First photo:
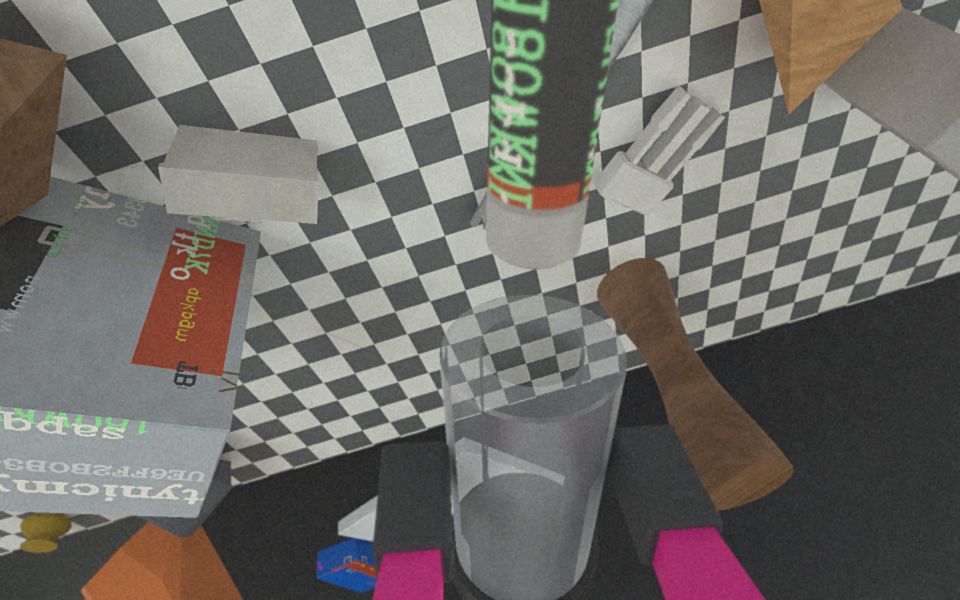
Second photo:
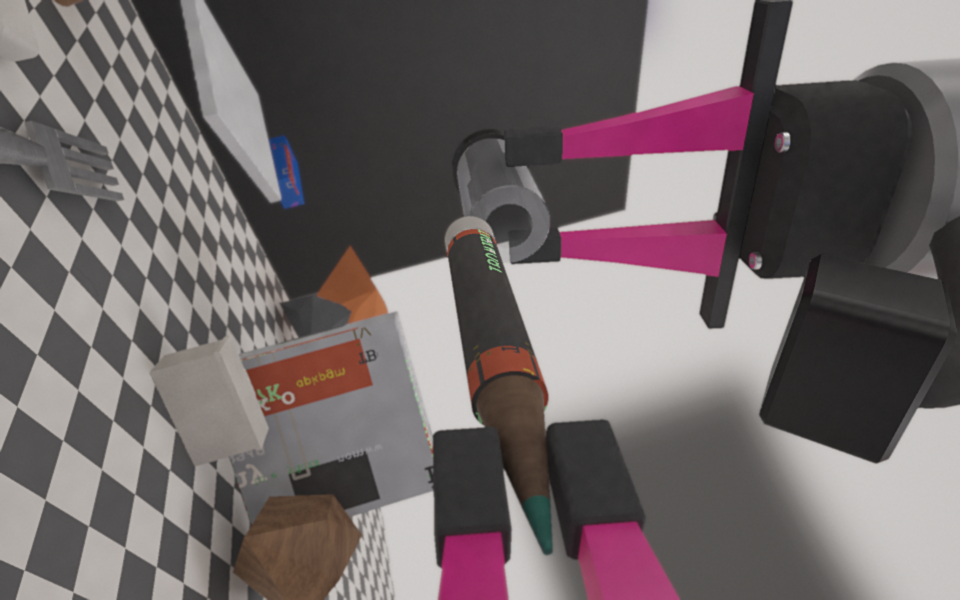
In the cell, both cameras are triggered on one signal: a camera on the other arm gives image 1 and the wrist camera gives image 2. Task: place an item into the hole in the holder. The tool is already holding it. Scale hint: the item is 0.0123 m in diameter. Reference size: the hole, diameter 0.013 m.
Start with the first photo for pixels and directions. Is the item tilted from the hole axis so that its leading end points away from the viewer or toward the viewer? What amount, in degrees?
away, 1°
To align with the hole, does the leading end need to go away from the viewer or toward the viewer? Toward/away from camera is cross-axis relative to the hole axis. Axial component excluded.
toward
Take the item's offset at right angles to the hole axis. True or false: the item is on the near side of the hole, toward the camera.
False
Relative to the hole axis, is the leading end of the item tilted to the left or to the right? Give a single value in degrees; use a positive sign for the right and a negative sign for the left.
-2
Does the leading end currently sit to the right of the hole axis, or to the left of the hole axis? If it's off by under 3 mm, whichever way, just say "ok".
ok
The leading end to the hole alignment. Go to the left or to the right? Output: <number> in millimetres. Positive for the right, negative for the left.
1
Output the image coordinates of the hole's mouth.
(531, 348)
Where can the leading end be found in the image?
(532, 246)
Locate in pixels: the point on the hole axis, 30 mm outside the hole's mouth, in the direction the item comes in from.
(545, 101)
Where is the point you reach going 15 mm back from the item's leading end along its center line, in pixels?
(542, 136)
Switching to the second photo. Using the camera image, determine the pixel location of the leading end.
(468, 237)
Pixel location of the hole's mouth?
(508, 226)
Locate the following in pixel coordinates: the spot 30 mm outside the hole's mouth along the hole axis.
(527, 282)
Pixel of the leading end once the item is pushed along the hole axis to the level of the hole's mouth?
(466, 225)
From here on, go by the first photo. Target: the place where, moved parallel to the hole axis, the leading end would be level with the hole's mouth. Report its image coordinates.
(530, 292)
